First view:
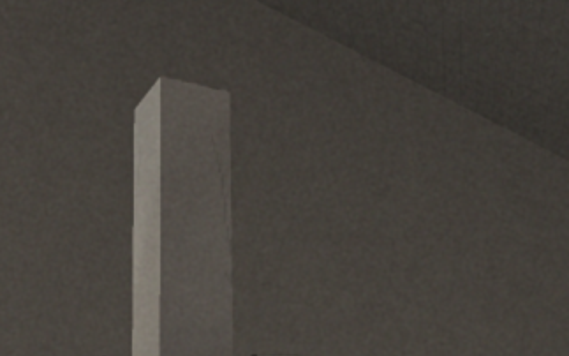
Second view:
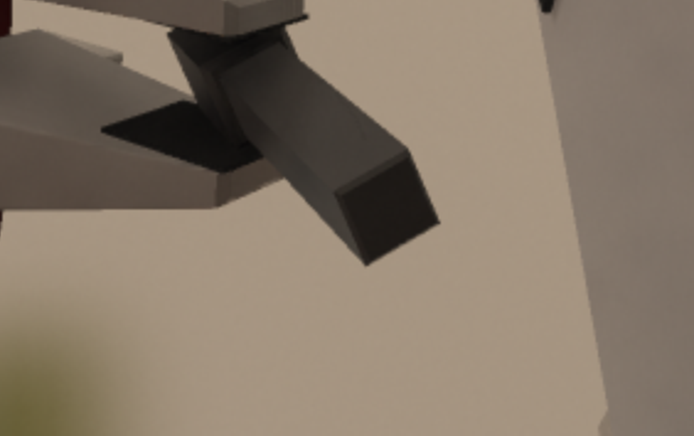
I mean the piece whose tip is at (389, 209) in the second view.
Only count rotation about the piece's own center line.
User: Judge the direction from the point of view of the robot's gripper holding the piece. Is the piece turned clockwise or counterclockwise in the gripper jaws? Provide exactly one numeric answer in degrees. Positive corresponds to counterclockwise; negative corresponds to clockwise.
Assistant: -27

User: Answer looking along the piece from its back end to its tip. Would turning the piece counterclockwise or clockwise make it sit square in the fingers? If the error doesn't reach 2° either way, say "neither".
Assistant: Counterclockwise
